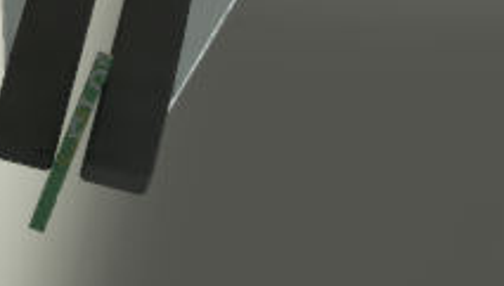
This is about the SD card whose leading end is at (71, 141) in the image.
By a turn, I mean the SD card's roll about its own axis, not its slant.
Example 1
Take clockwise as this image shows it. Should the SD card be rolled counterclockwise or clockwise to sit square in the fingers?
Counterclockwise
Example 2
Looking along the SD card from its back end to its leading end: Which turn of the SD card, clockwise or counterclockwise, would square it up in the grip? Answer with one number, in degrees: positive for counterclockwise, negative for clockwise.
-7.2
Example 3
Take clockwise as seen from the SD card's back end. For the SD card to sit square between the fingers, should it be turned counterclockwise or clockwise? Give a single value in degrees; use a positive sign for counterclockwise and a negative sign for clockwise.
-7.2
